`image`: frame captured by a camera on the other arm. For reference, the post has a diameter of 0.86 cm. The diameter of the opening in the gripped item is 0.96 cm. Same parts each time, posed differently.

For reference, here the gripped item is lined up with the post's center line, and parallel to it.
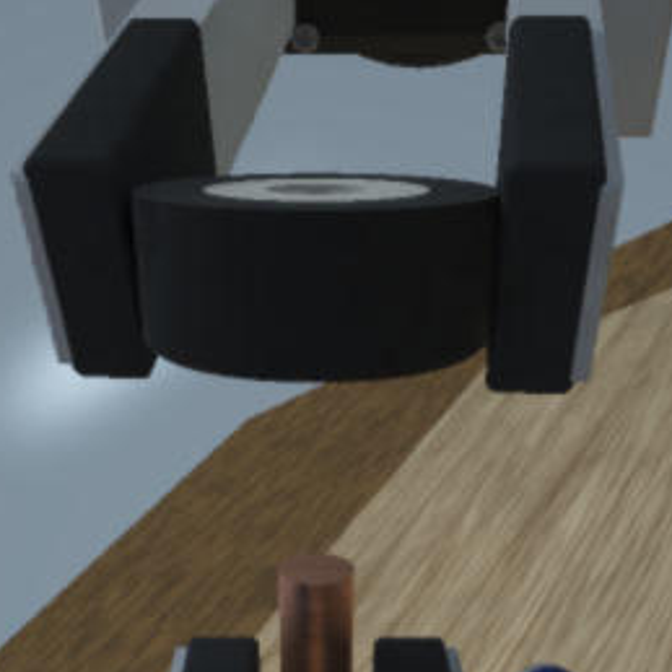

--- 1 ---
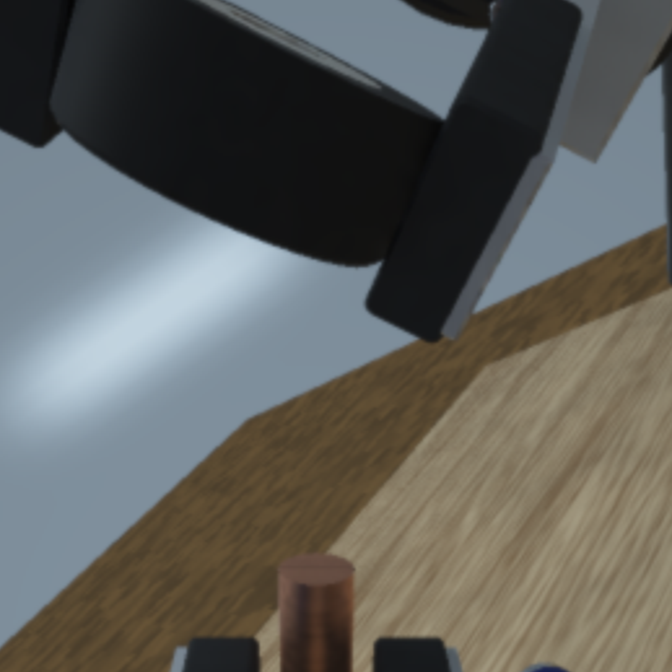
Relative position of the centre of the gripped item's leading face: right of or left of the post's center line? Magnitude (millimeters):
9.0 mm left
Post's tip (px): [316, 568]
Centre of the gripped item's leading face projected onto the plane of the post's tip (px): [237, 553]

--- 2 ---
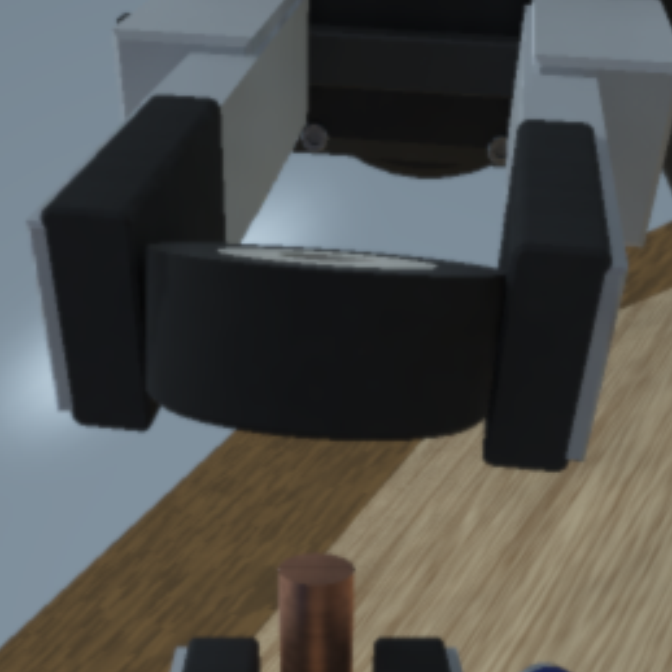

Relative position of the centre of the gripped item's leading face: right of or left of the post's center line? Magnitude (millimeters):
0.1 mm right
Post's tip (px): [316, 568]
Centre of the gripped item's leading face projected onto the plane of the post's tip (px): [317, 576]

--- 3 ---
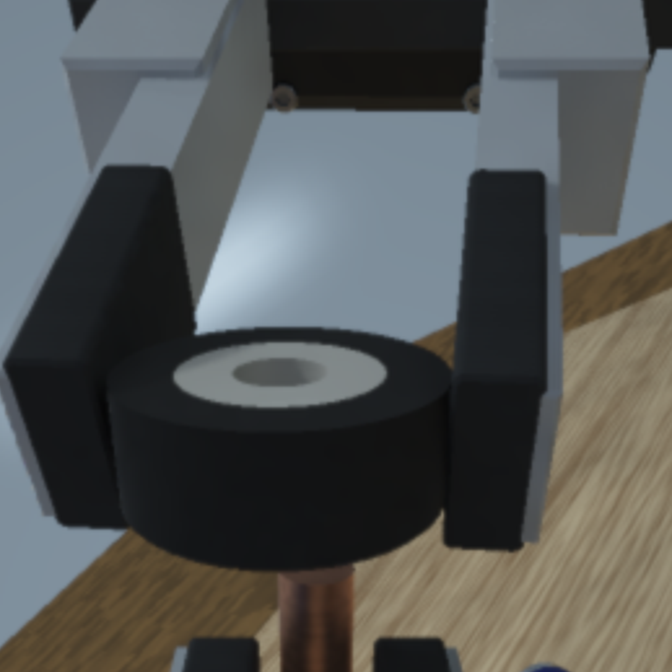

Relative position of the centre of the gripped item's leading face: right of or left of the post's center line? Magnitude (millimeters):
3.5 mm left
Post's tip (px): [316, 568]
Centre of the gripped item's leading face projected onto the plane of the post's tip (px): [285, 575]

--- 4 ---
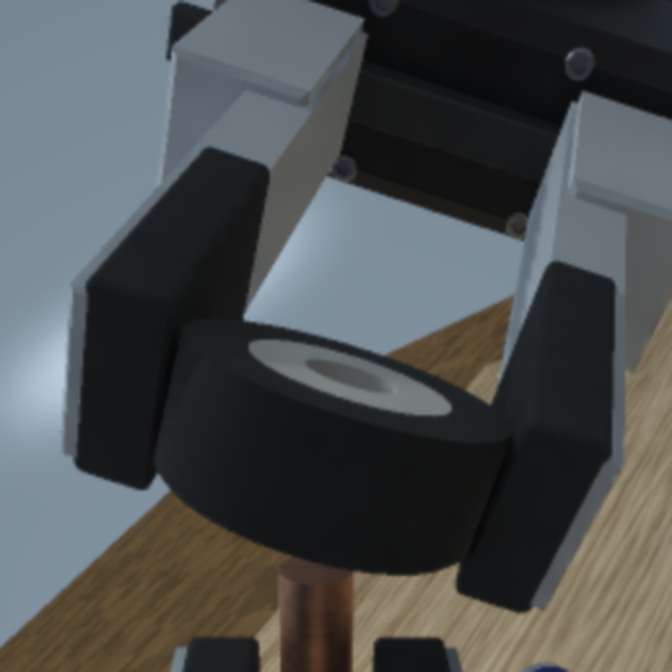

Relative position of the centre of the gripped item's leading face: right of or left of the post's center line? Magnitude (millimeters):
0.4 mm left
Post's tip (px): [316, 568]
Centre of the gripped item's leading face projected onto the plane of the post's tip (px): [312, 579]

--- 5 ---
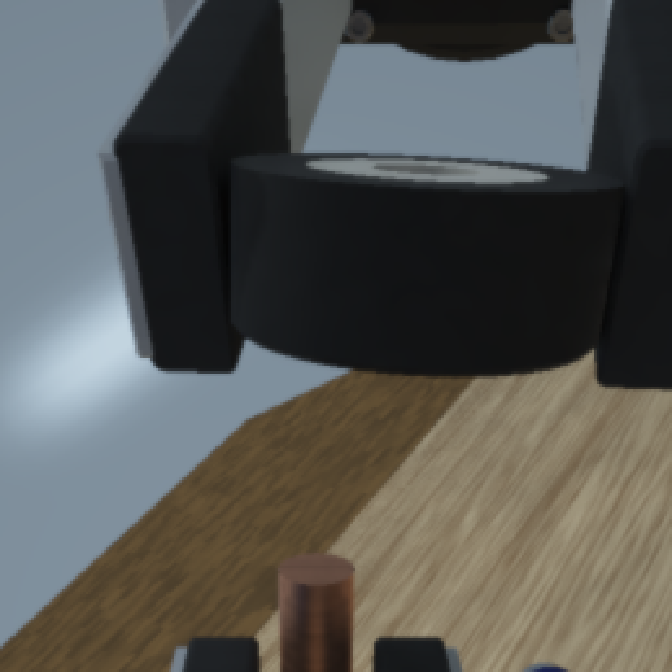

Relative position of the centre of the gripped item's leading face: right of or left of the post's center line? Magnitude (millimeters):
9.3 mm right
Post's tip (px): [316, 568]
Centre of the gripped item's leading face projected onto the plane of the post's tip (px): [400, 591]

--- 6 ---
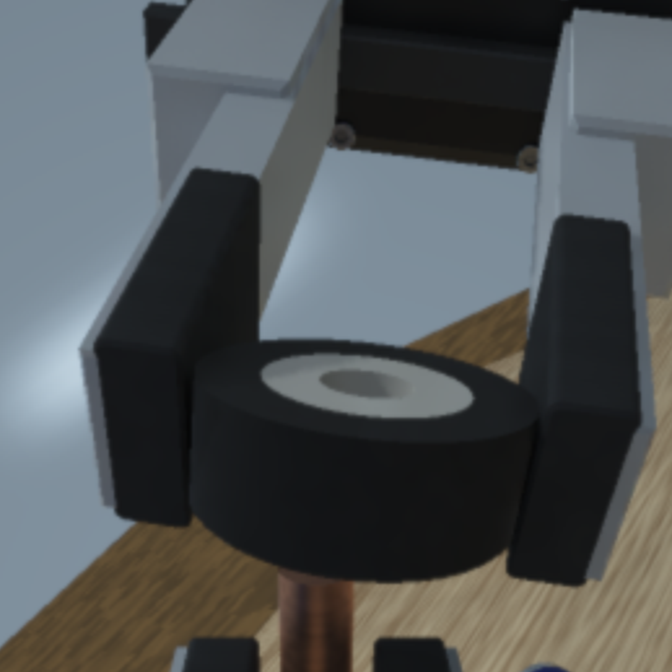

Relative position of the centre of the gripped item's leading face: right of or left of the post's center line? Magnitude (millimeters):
3.7 mm right
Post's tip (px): [316, 568]
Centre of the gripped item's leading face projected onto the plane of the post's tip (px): [349, 580]

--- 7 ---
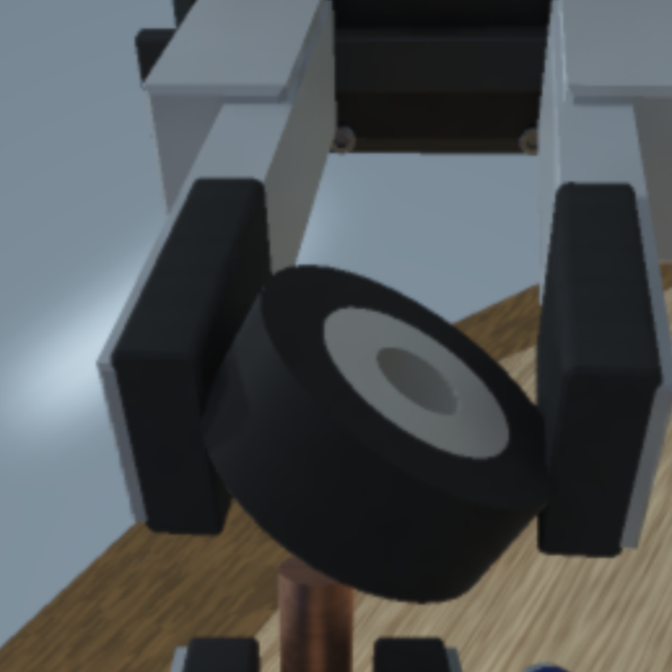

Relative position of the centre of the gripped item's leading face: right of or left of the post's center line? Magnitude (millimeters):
3.2 mm right
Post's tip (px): [316, 568]
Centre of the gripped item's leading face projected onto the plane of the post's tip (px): [345, 579]
